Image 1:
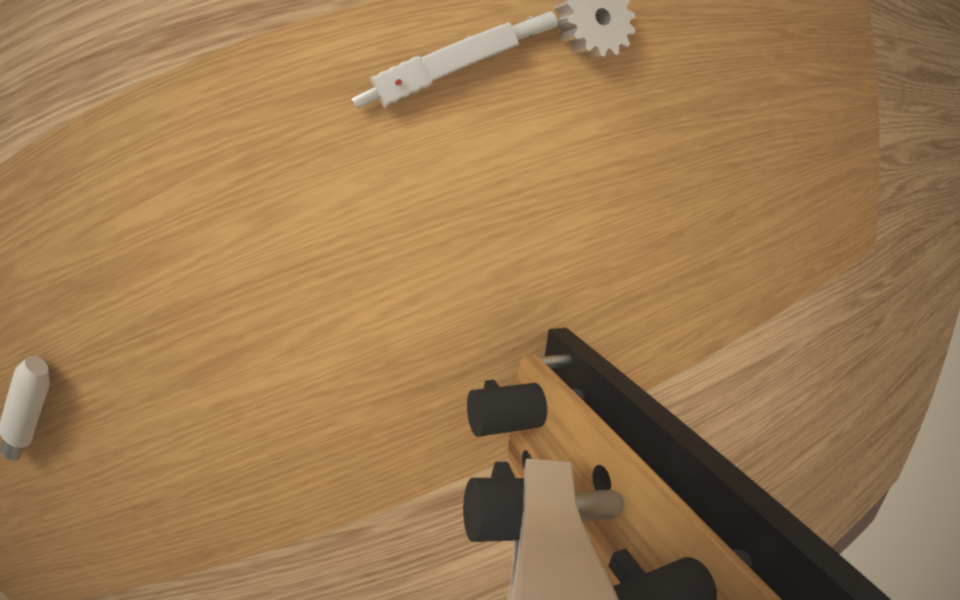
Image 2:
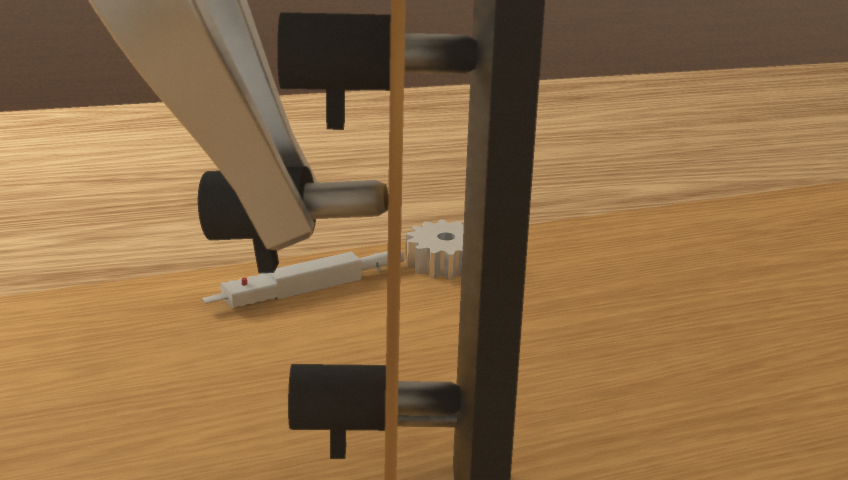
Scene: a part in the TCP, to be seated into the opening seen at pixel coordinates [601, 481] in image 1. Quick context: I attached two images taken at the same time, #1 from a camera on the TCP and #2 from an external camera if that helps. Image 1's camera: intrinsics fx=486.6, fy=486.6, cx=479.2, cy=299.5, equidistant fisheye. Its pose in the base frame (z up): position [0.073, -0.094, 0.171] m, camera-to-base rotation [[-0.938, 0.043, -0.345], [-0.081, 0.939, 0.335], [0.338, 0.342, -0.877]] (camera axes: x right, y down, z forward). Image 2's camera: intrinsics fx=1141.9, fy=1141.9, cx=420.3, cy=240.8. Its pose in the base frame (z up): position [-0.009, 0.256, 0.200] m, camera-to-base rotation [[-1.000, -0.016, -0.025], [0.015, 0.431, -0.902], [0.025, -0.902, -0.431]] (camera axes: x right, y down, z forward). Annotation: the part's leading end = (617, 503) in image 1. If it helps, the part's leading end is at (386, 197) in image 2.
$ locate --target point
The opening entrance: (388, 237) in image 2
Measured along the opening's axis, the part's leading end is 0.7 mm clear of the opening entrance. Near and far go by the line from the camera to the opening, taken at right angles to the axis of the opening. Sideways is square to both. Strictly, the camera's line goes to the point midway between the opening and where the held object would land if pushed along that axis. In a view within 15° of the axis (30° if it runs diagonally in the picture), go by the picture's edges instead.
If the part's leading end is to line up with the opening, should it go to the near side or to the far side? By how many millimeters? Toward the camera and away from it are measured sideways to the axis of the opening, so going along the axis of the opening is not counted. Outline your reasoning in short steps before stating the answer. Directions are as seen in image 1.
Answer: Image 1: leading end at (617, 503), opening at (601, 481)
Image 2: leading end at (386, 197), opening at (388, 237)
Let g be the gap along the axis, d the offset away from image 1's camera, and s the offset downward in image 1
s ≈ 8.2 mm
In image 1 it looks -3.2 mm out along the axis: 0.85 g + 0.52 d - 0.02 s = -3.2
In image 2 it looks -9.7 mm across the axis (down is positive): 0.92 d - 0.39 s = -9.7
Solving: g = 0.8 mm, d = -7.1 mm
So: far side, 7.1 mm
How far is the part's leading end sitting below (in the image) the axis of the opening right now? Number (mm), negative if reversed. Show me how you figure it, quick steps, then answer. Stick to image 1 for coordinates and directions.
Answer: Leading end at (617, 503), opening at (601, 481)
Gap along the axis ≈ 0.7 mm
Pushed straight in, it lands at (619, 503)
Its miss has a component of 26.4 px toward the bottom of the picture
Scale that way ≈ 3.21 px/mm
Offset = 26.4 / 3.21 = 8.2 mm
So: 8.2
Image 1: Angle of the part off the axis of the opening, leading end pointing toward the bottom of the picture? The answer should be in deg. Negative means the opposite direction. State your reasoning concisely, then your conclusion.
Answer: Leading end at (617, 503)
30 mm back along its center line: (523, 509)
If it were straight, that would be at (525, 528)
The difference has a component of 19.5 px toward the top of the picture
At about 3.61 px/mm, that's 19.5 / 3.61 = 5.4 mm
Its tail end leans asin(5.4 / 30) = 10° that way, so its leading end points toward the bottom of the picture
So: 10
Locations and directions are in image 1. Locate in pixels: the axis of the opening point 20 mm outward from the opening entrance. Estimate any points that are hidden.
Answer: (544, 495)
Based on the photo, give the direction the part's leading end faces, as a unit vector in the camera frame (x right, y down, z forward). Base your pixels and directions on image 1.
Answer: [0.95, 0.12, 0.27]
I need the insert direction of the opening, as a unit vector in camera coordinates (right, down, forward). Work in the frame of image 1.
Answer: [0.94, -0.04, 0.35]
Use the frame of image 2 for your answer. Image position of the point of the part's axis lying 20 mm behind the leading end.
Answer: (305, 201)
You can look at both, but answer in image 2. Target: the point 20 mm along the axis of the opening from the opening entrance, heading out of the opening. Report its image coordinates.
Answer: (307, 236)
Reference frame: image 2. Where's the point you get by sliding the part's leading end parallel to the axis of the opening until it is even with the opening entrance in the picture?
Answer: (389, 197)
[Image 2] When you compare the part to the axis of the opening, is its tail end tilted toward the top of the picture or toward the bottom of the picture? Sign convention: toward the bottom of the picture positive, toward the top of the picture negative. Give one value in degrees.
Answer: 3
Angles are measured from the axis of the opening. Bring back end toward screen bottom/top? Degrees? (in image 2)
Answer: Toward screen top, 3°
